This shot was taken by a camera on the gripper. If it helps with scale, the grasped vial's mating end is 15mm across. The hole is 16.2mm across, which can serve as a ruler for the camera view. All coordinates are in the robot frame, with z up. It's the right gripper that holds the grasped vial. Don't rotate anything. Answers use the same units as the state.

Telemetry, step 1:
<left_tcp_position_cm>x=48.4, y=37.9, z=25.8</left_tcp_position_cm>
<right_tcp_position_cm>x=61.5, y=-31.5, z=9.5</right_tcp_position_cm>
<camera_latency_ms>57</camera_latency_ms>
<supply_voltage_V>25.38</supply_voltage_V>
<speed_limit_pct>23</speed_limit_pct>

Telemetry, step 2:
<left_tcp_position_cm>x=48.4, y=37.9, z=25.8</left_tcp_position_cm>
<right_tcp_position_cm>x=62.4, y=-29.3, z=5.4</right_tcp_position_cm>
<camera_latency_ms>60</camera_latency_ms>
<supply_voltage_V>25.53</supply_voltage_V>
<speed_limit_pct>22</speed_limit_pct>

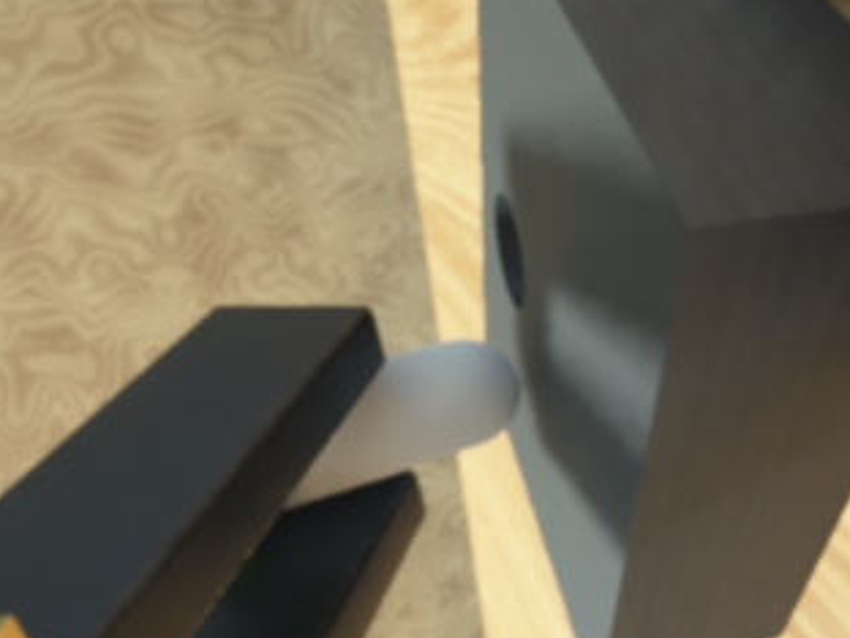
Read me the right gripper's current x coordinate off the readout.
62.4
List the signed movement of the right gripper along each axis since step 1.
x=0.9, y=2.2, z=-4.1
